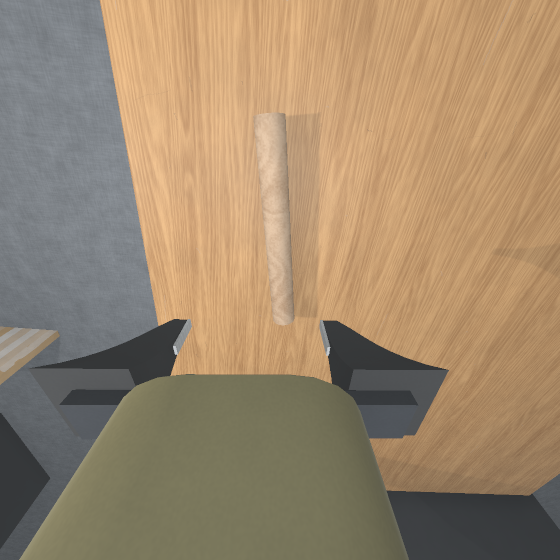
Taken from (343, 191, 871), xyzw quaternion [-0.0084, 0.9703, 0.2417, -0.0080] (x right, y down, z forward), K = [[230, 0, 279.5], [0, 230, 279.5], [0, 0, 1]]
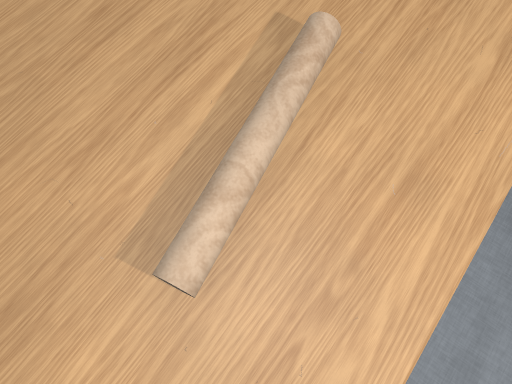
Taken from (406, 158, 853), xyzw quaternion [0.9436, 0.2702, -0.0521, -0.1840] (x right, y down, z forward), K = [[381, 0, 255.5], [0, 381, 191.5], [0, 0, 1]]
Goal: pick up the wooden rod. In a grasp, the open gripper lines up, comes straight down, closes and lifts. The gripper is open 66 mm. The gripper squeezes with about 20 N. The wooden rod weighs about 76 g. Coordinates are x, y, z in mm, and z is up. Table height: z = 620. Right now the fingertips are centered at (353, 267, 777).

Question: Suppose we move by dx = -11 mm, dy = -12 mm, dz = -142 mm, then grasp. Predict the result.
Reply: It's held firmly, and lifts cleanly.
